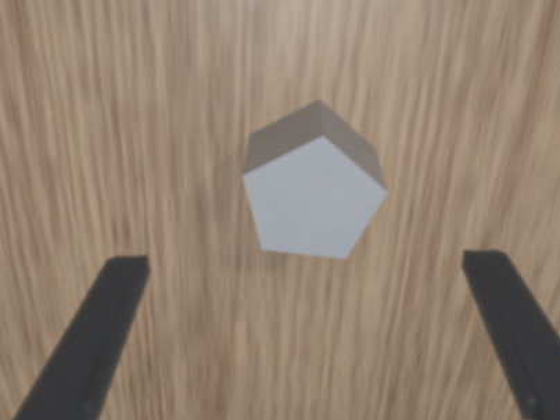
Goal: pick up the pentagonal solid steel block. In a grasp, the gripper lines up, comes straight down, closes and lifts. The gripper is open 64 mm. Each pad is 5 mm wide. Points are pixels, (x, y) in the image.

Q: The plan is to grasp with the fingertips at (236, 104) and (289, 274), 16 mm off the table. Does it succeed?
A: Yes
